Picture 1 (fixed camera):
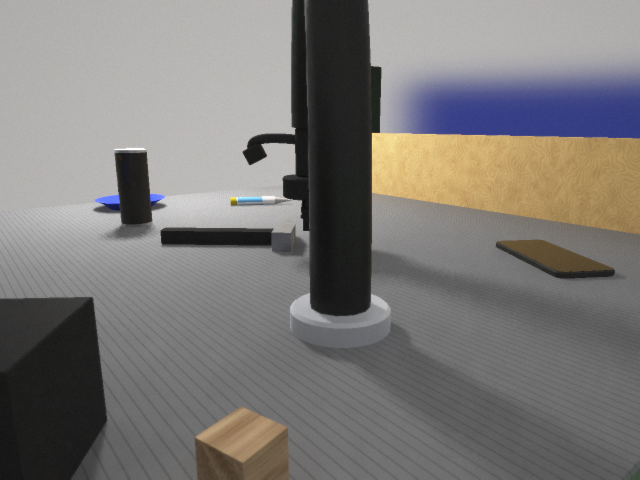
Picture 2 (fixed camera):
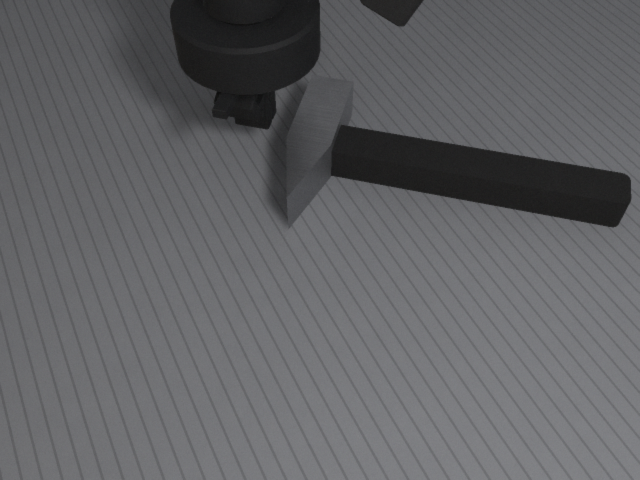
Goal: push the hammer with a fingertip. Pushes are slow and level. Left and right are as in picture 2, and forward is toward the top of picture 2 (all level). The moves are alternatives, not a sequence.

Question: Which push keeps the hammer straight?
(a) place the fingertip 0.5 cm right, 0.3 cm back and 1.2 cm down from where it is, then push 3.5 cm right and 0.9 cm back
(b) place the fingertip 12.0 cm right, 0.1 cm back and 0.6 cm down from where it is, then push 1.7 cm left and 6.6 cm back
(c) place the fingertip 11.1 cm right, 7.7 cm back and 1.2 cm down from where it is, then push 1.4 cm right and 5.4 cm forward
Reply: (a)
